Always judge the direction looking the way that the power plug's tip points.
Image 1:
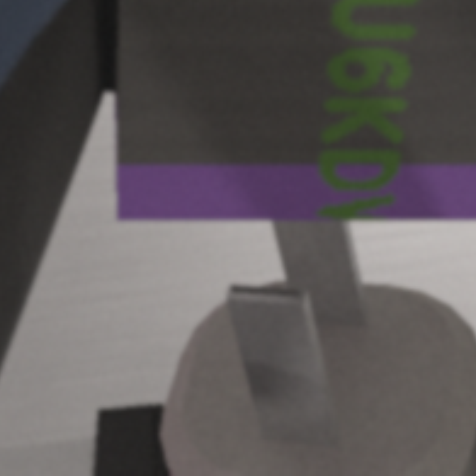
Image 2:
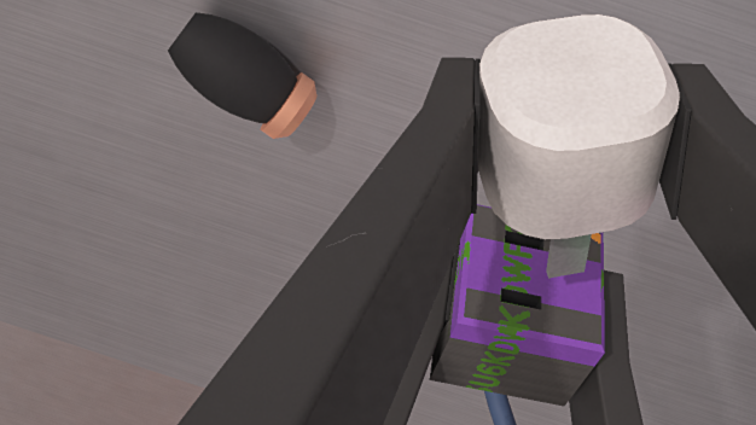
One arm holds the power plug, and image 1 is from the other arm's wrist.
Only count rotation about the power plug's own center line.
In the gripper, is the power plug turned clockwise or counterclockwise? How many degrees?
14° counterclockwise

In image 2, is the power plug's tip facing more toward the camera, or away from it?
away

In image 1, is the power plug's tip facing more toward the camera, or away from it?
toward
